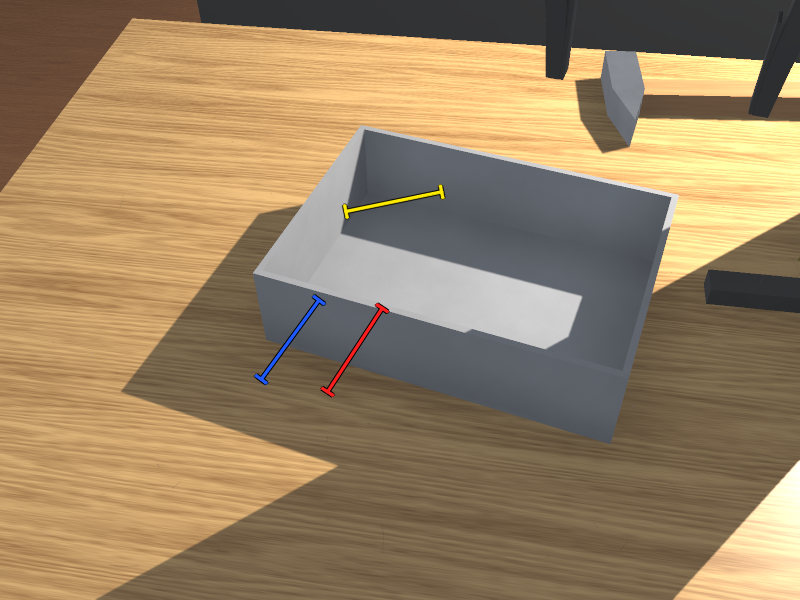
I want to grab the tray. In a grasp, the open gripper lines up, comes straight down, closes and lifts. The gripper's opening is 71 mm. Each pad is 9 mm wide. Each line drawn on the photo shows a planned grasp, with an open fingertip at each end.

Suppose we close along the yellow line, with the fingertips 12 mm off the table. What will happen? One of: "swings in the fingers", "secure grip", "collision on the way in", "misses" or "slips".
collision on the way in

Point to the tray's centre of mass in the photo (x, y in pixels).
(471, 278)
